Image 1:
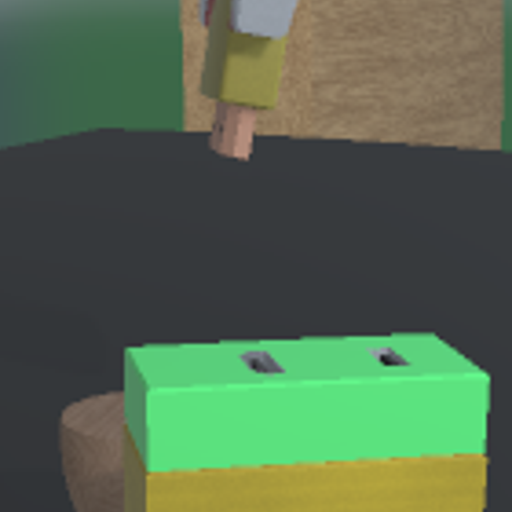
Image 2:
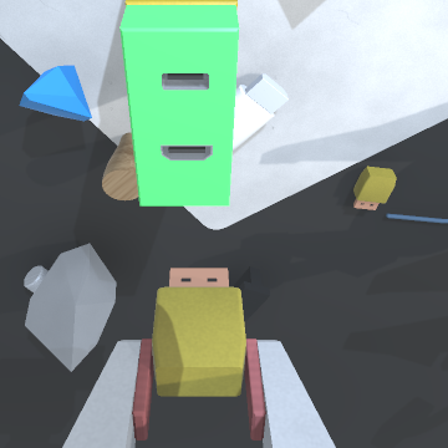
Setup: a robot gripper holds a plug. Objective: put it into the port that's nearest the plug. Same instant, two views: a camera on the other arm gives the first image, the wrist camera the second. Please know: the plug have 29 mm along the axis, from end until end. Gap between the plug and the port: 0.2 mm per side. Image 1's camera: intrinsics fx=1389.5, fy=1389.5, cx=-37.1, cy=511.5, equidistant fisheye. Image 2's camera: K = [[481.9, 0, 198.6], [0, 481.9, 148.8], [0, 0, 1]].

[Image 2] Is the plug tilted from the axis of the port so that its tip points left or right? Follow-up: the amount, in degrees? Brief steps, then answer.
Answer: Tip at x=199, y=274
20 mm back along its center line: x=199, y=341
If it were straight, that would be at x=199, y=352
The difference has a component of 0.3 px left
At about 4.72 px/mm, that's 0.3 / 4.72 = 0.1 mm
Its tail end leans asin(0.1 / 20) = 0° that way
=> 0°

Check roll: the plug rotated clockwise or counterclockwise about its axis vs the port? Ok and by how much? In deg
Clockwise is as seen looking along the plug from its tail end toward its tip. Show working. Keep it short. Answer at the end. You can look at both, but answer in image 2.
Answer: Across its tip, its midline runs from x=170, y=274 to x=227, y=274
Matched to the port, that would run from x=170, y=274 to x=227, y=274
So it's rolled about 0°
=> 0°

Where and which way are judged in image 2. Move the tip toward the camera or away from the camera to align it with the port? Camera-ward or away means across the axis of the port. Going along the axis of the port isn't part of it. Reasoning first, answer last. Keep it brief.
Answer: Image 2: tip at x=199, y=274, port at x=186, y=152
Image 1: tip at x=227, y=153, port at x=260, y=362
Let g be the gap along the axis, d the offset away from image 2's camera, and s the offset to the right in image 2
s ≈ 3.8 mm
In image 2 it looks 29.9 mm out along the axis: 0.63 g + 0.77 d - 0.02 s = 29.9
In image 1 it looks 36.3 mm out along the axis: 0.96 g - 0.06 d - 0.26 s = 36.3
Solving: g = 39.3 mm, d = 6.8 mm
=> Toward

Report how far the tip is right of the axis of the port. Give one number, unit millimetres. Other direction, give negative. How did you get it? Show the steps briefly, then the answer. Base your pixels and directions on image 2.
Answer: Tip at x=199, y=274, port at x=186, y=152
Gap along the axis ≈ 39.1 mm
Pushed straight in, it lands at x=199, y=169
Its miss has a component of 12.6 px right
Scale that way ≈ 3.28 px/mm
Offset = 12.6 / 3.28 = 3.8 mm
=> 3.8

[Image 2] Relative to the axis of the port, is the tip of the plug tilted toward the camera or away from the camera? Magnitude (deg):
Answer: 11° away

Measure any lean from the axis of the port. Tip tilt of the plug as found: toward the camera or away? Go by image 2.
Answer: As found, the tip is tilted 11° away from the camera.
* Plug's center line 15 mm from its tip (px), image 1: x=241, y=68
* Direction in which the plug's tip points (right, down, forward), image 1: [-0.13, 0.92, 0.36]
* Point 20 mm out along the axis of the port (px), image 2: x=185, y=200
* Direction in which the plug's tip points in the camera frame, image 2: [0.00, -0.47, 0.88]
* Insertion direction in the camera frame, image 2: [0.00, -0.63, 0.78]
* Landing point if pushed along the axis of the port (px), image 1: x=229, y=369
